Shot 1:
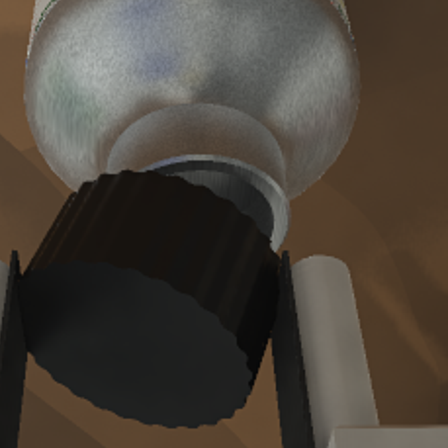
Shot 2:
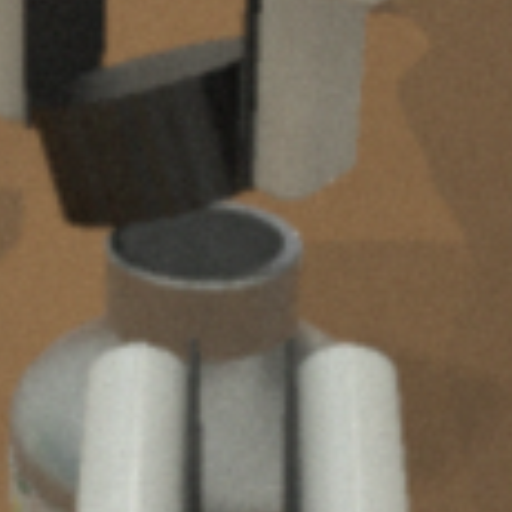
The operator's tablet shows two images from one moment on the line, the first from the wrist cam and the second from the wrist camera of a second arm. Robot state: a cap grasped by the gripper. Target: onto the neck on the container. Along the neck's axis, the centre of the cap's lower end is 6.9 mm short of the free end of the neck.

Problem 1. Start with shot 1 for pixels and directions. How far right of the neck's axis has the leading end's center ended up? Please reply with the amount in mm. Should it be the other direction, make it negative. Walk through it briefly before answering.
Leading end at (169, 260), neck at (197, 226)
Gap along the axis ≈ 6.9 mm
Pushed straight on, it lands at (168, 225)
Its miss has a component of 29.1 px left
Scale that way ≈ 6.75 px/mm
Offset = 29.1 / 6.75 = 4.3 mm
Final answer: -4.3
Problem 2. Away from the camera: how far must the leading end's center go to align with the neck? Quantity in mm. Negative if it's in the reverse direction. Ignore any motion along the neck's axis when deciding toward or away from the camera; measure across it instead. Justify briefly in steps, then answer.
Shot 1: leading end at (169, 260), neck at (197, 226)
Shot 2: leading end at (180, 186), neck at (203, 239)
Let g be the gap along the axis, d the offset away from shot 1's camera, and s the offset to the right in shot 1
s ≈ -4.3 mm
In shot 1 it looks 4.6 mm out along the axis: 0.72 g + 0.69 d + 0.01 s = 4.6
In shot 2 it looks 7.3 mm out along the axis: 0.9 g - 0.37 d - 0.22 s = 7.3
Solving: g = 6.9 mm, d = -0.4 mm
Final answer: 0.4
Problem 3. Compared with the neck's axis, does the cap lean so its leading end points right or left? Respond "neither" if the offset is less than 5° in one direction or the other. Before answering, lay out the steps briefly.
Leading end at (169, 260)
10 mm back along its center line: (145, 312)
If it were straight, that would be at (170, 315)
The difference has a component of 24.7 px left
At about 7.37 px/mm, that's 24.7 / 7.37 = 3.4 mm
Its tail end leans asin(3.4 / 10) = 20° that way, so its leading end points right
Final answer: Right
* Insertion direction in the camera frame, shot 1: [-0.01, -0.72, 0.70]
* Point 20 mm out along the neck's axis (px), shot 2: (207, 104)
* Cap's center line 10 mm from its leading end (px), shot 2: (161, 117)
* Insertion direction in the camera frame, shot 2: [-0.04, 0.88, 0.47]
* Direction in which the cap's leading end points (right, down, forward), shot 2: [0.25, 0.92, 0.30]
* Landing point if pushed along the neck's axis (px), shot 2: (179, 230)
